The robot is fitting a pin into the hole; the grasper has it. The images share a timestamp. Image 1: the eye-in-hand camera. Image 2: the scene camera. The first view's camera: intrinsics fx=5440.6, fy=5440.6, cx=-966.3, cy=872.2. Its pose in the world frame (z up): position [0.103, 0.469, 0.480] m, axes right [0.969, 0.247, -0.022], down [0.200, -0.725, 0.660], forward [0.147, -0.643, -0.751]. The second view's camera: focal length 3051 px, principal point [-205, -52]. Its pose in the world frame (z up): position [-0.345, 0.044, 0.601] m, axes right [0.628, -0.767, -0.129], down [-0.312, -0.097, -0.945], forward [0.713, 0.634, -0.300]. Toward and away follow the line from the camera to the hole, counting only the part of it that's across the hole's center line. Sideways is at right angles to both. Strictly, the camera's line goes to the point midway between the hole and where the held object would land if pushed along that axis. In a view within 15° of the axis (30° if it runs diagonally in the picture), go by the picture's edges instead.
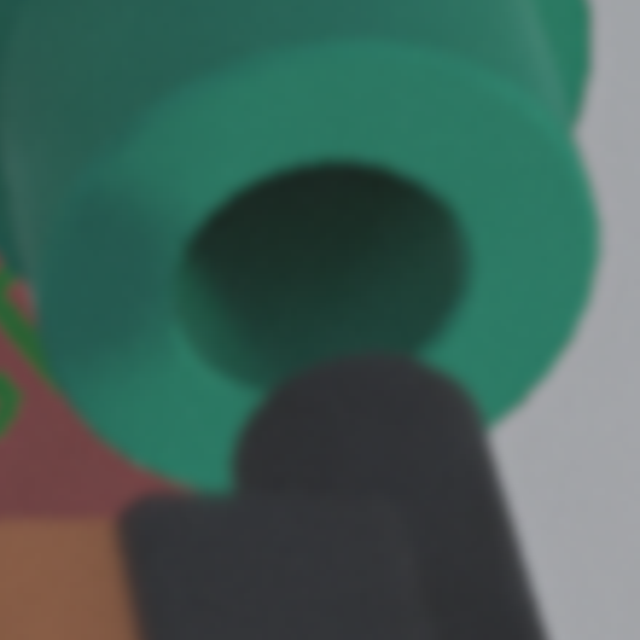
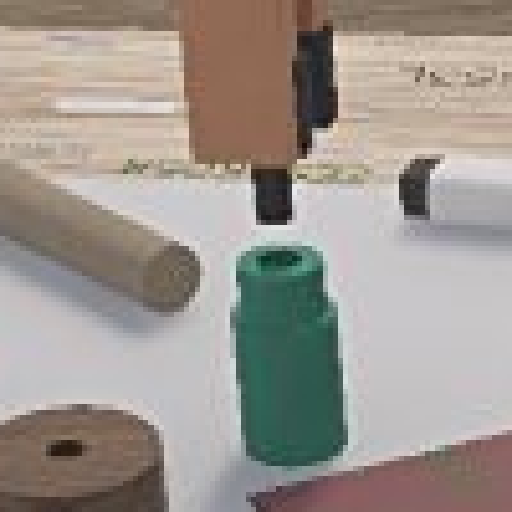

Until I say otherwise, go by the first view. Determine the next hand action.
It's lined up and straight, so push it straight in.
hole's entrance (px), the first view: [318, 285]
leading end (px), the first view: [358, 456]
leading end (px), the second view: [274, 218]
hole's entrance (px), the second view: [278, 259]
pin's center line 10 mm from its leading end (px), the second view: [271, 175]
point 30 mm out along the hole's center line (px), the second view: [267, 130]
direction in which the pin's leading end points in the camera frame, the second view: [0.13, 0.94, 0.30]
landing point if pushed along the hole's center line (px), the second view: [278, 259]
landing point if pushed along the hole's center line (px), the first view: [312, 284]
